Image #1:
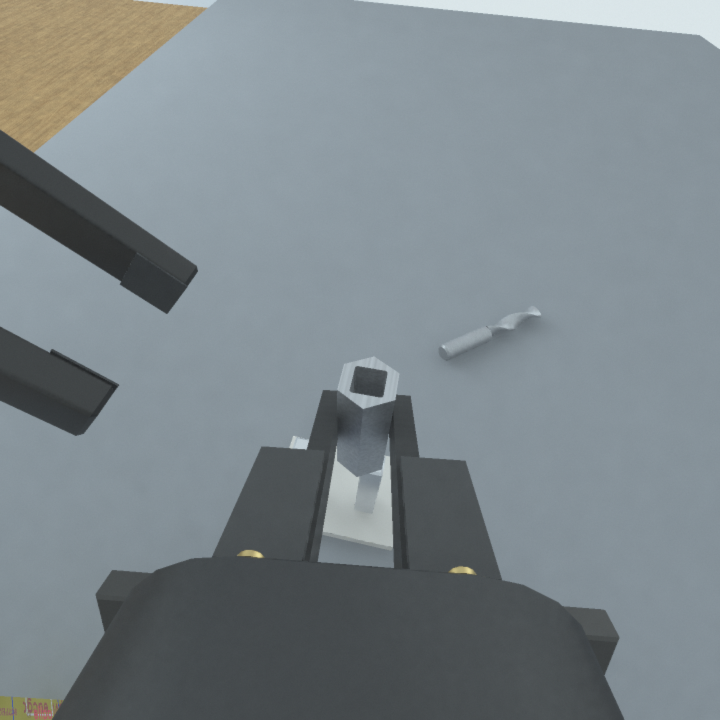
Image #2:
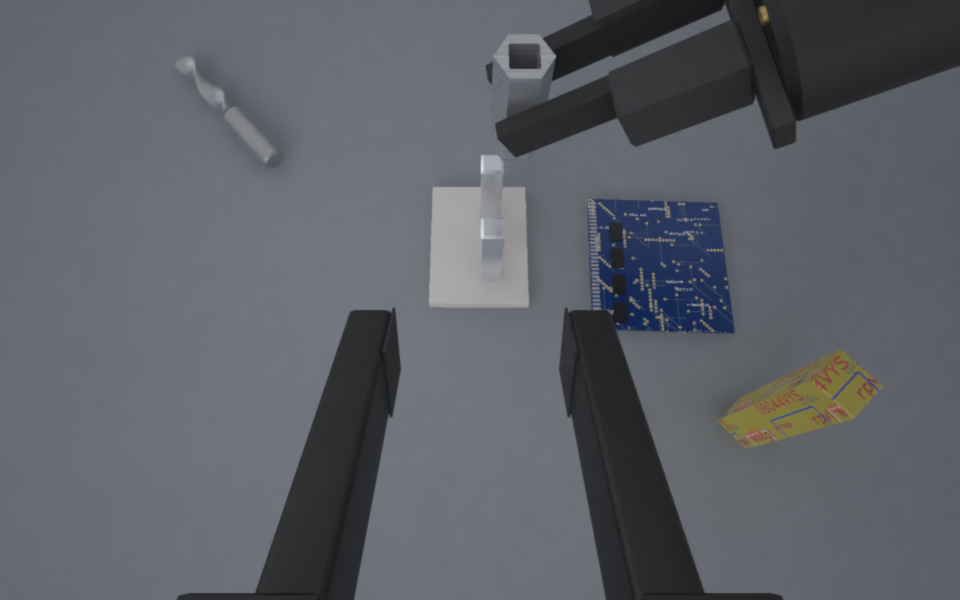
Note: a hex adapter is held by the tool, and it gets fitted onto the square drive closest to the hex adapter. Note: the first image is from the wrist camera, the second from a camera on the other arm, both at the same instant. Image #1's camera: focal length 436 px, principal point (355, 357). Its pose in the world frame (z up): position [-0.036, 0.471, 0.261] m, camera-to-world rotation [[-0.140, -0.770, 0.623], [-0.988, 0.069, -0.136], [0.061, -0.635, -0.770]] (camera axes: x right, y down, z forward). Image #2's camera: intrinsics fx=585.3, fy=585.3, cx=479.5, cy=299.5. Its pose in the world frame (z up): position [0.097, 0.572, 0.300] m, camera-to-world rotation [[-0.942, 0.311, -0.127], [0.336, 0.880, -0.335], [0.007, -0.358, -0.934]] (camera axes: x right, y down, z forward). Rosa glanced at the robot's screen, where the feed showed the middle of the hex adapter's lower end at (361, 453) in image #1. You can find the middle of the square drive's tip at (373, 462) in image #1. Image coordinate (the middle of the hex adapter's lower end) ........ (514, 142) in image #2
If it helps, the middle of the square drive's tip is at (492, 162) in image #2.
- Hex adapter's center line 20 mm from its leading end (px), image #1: (364, 426)
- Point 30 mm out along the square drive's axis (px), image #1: (381, 425)
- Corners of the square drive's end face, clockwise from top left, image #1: (365, 452), (384, 456), (381, 473), (362, 469)
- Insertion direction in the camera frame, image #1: [-0.06, 0.63, 0.77]
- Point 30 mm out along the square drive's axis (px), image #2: (494, 116)
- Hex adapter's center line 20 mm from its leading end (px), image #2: (518, 109)
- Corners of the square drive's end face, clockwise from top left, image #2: (482, 154), (501, 154), (501, 171), (482, 170)
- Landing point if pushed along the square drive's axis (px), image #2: (511, 173)
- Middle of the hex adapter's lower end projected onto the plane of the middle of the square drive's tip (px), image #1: (357, 477)
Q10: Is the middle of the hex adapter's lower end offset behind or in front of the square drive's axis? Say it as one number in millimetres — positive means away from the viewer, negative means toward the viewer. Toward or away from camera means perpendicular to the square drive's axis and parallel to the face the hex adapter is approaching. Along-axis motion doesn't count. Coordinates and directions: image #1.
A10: -8
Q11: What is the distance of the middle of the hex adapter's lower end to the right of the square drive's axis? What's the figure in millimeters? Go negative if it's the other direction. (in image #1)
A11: -5
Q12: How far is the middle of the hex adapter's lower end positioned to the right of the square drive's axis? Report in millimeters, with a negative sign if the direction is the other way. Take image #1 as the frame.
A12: -5
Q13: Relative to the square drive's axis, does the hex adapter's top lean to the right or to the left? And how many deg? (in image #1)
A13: Left, 1°
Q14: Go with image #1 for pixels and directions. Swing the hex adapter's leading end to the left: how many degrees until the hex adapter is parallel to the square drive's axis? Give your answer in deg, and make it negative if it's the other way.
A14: 1
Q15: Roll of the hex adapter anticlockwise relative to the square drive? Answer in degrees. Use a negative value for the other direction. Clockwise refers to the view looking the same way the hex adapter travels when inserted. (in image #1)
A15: 1
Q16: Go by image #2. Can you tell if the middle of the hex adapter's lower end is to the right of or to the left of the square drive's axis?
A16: Right
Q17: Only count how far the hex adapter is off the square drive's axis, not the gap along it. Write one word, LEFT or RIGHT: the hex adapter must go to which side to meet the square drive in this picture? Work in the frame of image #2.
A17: LEFT
